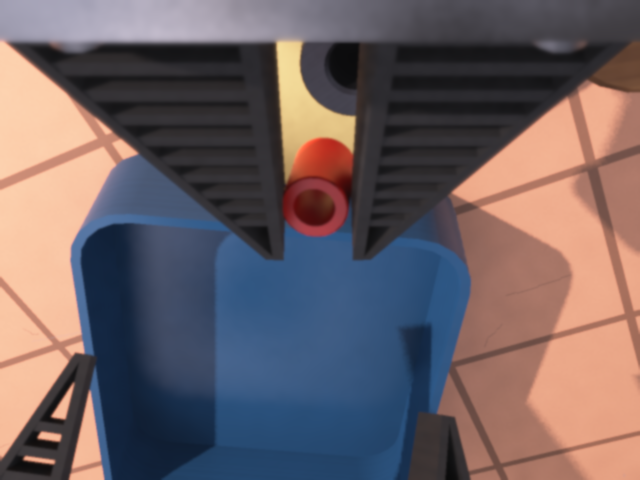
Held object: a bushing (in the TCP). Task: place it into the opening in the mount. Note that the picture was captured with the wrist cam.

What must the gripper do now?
Tilt the bushing's back end 5° right and 6° farther from the camera, pivoting on its leading end. Move the bushing 6 mm right and 6 mm closer to the camera. Then slide it straight in.

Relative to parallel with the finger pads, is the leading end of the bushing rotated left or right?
Right

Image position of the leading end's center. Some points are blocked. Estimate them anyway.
(325, 165)

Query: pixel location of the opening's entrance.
(356, 65)

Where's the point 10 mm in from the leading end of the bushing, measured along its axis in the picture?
(318, 191)

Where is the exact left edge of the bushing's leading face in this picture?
(294, 164)

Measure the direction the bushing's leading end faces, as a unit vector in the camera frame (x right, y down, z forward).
[0.12, -0.50, 0.86]

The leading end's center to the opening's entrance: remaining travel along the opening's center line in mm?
29 mm

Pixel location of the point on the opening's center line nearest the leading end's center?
(358, 133)

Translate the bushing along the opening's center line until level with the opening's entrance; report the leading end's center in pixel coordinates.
(328, 94)

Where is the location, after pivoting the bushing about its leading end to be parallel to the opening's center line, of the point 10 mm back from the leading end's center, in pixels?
(323, 196)

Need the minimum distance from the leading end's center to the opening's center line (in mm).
8
